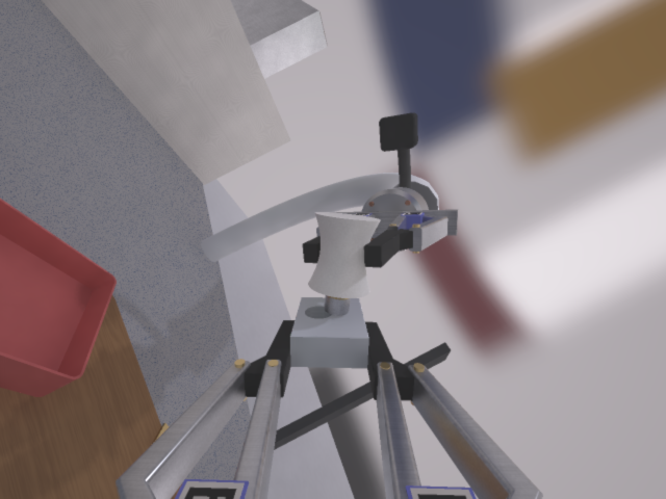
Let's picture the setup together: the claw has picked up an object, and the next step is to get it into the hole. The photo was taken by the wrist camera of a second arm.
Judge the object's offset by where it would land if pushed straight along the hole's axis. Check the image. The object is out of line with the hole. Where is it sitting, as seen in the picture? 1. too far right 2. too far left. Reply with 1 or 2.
1
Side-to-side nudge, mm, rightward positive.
-10.5 mm
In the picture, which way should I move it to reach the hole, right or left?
left
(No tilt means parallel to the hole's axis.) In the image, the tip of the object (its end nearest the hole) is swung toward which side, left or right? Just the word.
left
